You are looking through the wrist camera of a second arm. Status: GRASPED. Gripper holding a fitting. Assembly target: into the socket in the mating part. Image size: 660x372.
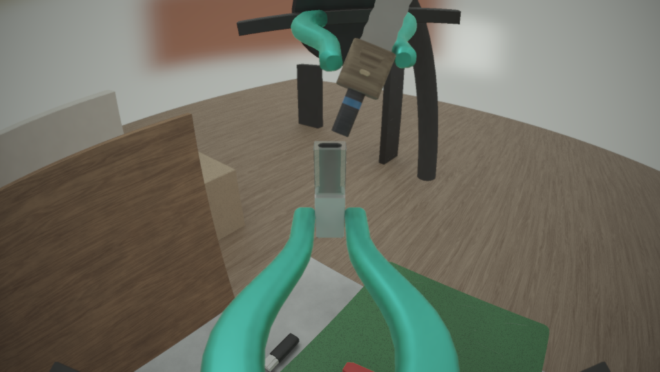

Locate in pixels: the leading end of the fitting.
(339,133)
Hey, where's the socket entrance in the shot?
(330,145)
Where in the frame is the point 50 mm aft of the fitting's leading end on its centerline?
(391,7)
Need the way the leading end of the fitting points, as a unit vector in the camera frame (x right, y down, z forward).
[-0.37, 0.90, 0.24]
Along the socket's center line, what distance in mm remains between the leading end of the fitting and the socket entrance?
1.6 mm
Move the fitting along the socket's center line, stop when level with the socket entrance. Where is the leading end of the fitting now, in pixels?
(339,138)
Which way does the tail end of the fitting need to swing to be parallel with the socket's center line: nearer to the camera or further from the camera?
Nearer
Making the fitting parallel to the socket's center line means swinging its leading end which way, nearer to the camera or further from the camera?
Further
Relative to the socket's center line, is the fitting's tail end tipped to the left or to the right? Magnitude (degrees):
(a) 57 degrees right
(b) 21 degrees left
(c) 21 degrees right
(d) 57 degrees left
c
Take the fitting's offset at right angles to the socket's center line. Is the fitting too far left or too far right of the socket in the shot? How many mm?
Right, 3.3 mm
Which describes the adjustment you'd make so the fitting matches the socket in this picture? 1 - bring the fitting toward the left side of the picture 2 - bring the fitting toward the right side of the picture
1
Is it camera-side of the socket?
No.
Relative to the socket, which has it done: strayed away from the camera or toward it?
away
